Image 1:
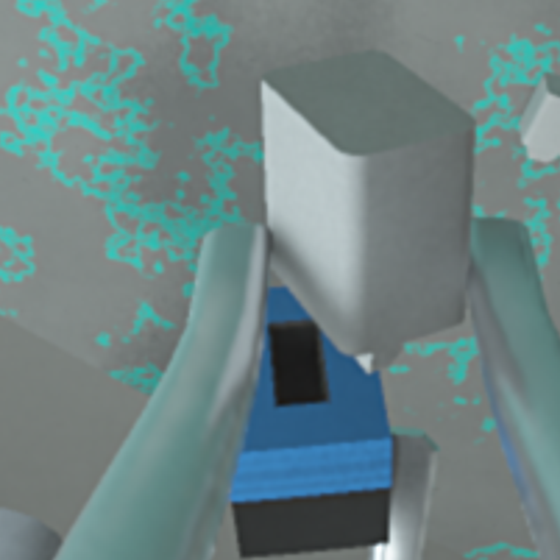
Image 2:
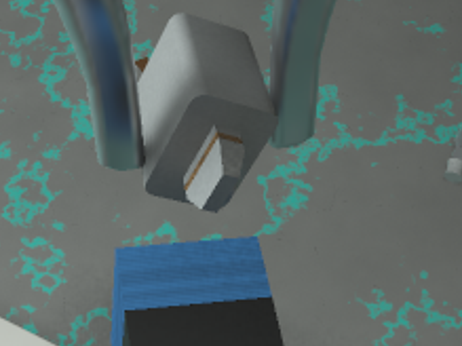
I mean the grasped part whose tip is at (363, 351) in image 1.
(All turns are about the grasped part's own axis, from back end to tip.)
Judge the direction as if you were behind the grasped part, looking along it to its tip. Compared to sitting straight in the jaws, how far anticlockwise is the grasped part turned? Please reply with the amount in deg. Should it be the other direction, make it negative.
26.7
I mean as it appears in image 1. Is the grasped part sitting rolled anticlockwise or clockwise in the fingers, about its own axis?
anticlockwise
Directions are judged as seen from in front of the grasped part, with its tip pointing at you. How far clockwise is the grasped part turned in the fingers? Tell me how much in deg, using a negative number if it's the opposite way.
26.7
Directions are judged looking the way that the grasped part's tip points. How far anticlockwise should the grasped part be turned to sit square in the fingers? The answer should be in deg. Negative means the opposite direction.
-26.7
